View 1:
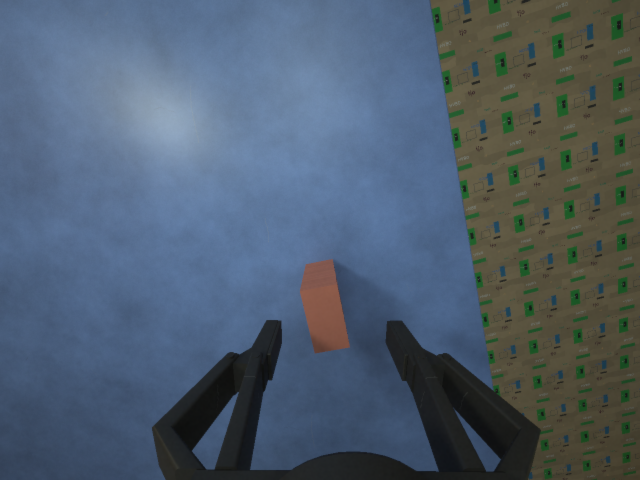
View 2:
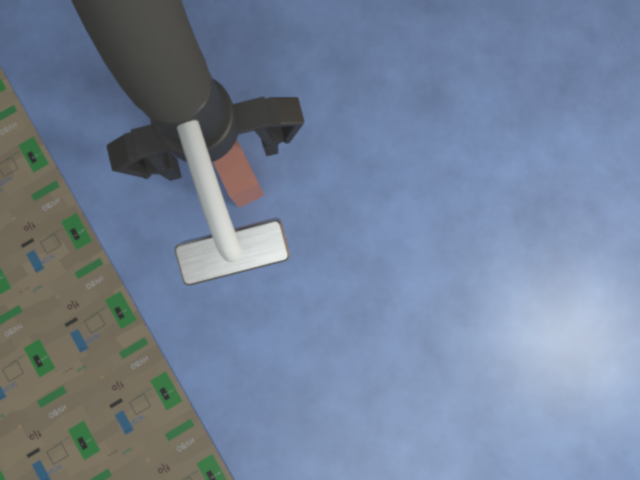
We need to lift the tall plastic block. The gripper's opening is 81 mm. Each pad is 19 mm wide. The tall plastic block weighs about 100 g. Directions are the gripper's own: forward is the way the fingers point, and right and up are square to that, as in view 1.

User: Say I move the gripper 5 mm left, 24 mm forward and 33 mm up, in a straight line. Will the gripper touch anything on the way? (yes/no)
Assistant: no

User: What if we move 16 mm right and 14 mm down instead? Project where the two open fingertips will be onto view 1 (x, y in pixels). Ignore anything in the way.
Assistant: [302, 347] and [404, 347]

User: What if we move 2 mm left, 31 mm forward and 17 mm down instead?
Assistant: [286, 326] and [373, 327]

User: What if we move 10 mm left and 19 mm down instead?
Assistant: [270, 352] and [372, 352]

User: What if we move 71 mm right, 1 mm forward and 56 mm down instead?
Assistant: [369, 390] and [467, 391]

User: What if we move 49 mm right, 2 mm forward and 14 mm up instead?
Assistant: [344, 313] and [449, 313]

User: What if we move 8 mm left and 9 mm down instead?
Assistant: [272, 341] and [375, 342]
